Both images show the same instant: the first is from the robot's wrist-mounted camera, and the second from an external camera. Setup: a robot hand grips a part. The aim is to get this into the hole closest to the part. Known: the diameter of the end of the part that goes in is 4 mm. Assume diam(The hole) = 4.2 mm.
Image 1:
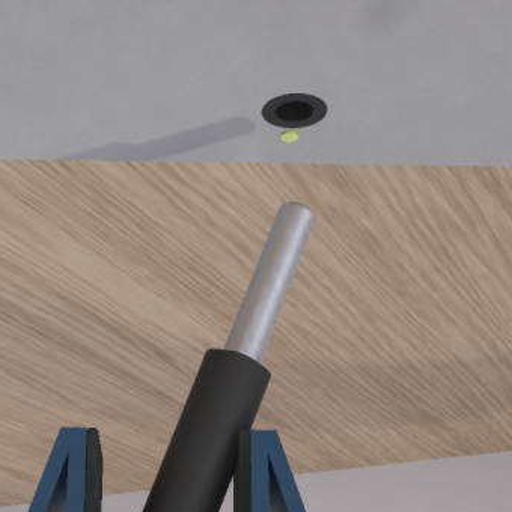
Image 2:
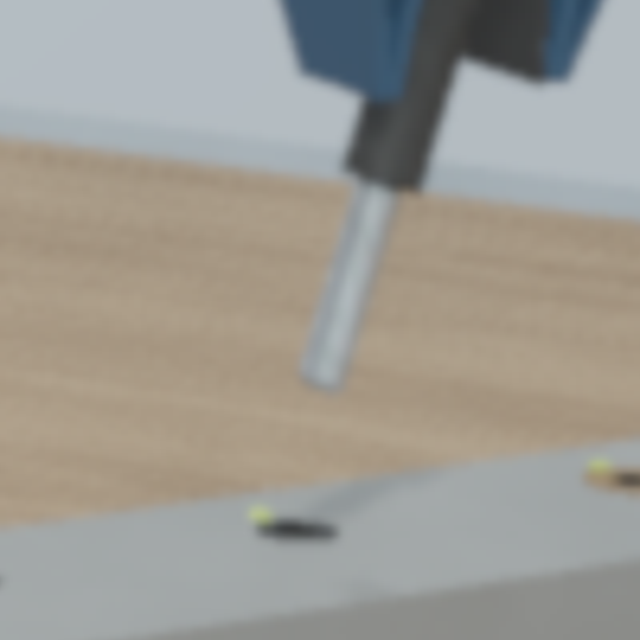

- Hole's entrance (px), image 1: [294, 111]
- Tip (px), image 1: [299, 208]
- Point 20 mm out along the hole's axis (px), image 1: [297, 283]
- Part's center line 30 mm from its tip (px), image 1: [195, 473]
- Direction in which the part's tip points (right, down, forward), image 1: [0.36, -0.91, 0.19]
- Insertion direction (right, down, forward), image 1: [0.01, -0.97, 0.25]
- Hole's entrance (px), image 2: [296, 531]
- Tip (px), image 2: [318, 389]
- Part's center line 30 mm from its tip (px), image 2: [421, 45]
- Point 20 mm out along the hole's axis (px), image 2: [306, 296]
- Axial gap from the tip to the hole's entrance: 12.6 mm
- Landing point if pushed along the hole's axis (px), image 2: [312, 537]
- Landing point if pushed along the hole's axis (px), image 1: [297, 100]

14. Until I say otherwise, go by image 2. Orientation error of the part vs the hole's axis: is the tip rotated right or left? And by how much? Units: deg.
Left, 14°

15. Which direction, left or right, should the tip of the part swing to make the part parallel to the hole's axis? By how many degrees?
Right, 14°

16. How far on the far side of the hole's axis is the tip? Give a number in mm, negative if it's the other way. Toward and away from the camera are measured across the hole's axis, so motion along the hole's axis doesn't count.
-1.8

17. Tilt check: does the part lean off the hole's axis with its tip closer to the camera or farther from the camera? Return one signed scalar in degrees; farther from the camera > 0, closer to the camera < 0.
-15

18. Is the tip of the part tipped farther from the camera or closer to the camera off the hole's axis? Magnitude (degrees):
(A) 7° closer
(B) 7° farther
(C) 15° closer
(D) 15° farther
C

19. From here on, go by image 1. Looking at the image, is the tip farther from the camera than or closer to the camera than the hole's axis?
Closer

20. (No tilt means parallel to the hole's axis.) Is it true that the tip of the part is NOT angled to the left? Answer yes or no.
yes

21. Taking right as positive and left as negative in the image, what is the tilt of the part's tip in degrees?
21°
